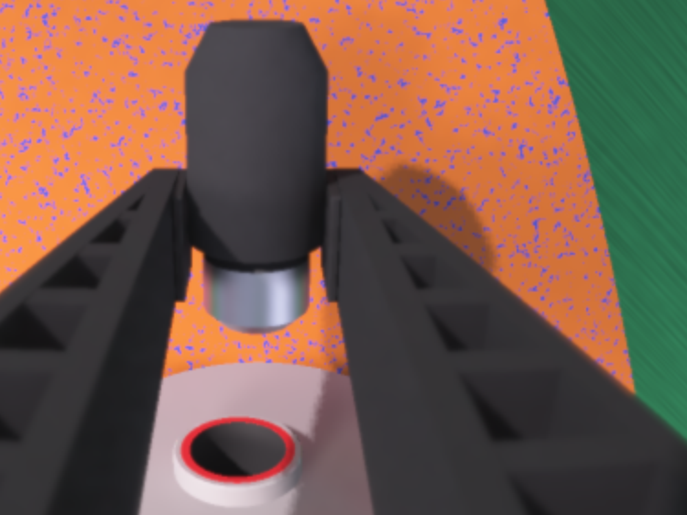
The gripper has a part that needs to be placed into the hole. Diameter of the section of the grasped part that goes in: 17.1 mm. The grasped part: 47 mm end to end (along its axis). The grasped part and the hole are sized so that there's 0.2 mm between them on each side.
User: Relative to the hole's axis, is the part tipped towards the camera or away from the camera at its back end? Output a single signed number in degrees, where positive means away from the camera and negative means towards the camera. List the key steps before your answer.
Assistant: If it were straight, the part would be seen about 64° from end-on
It's seen about 64° from end-on
Its back end leans 64 - 64 = 0°
=> 0

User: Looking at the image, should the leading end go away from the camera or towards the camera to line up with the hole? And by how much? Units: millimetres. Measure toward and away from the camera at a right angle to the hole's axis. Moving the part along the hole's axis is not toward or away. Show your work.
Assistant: Leading end at (256, 317), hole at (237, 448)
Gap along the axis ≈ 27.1 mm
Pushed straight in, it lands at (256, 452)
Its miss has a component of 4.6 px towards the camera
Scale that way ≈ 3.24 px/mm
Offset = 4.6 / 3.24 = 1.4 mm
=> Away, 1.4 mm

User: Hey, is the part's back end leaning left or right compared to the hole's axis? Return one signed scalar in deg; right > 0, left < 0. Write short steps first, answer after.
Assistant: Leading end at (256, 317)
30 mm back along its center line: (256, 136)
If it were straight, that would be at (256, 136)
The difference has a component of 0.0 px left
At about 6.68 px/mm, that's 0.0 / 6.68 = 0.0 mm
Its back end leans asin(0.0 / 30) = 0° that way
=> 0

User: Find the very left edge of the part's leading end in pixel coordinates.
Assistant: (219, 317)

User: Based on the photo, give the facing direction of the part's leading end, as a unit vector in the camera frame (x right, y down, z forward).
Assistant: [0.00, 0.94, 0.35]
